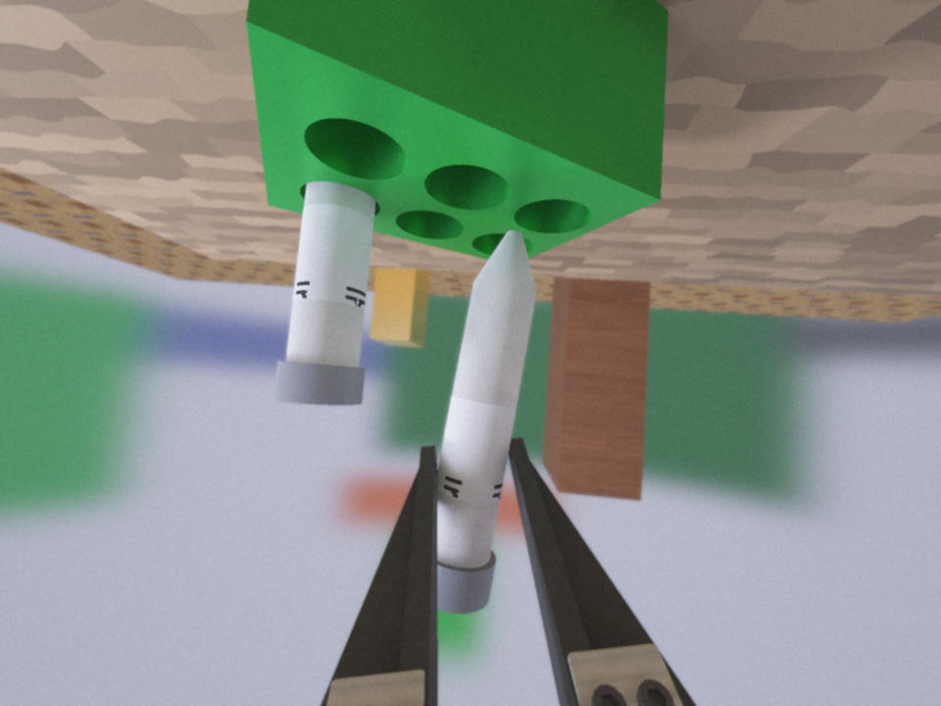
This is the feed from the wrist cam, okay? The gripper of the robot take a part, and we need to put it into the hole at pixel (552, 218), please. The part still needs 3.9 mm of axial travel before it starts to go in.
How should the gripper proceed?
Swing the part's back end 6° right, pivoting on its tip. Move the part 13 mm right and 5 mm to the near side. Then guide it straight in.

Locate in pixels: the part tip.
(514, 234)

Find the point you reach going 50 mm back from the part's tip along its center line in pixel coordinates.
(490, 367)

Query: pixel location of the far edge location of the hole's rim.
(549, 233)

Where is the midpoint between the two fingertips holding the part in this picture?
(472, 446)

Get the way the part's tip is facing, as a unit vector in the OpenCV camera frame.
[0.19, -0.98, 0.09]

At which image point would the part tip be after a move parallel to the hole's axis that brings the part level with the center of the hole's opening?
(515, 223)

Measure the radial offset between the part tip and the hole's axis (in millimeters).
14 mm
